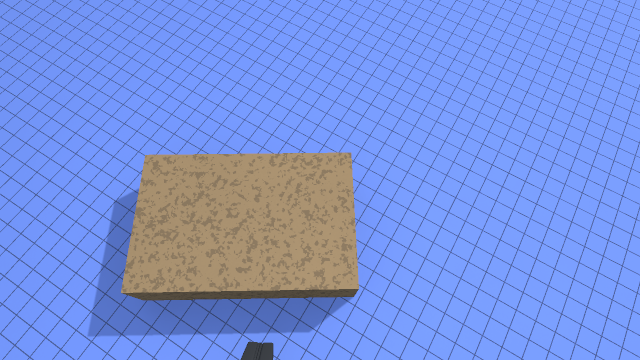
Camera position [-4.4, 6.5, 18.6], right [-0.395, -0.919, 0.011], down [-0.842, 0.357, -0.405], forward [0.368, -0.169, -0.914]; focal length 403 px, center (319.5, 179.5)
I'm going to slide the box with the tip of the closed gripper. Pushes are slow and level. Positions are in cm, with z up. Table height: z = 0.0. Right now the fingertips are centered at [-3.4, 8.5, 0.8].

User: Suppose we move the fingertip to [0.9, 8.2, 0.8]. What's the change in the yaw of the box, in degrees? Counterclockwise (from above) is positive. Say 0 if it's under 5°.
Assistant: -9

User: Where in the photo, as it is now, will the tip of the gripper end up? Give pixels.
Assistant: [233, 255]

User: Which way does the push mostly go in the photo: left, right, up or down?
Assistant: up
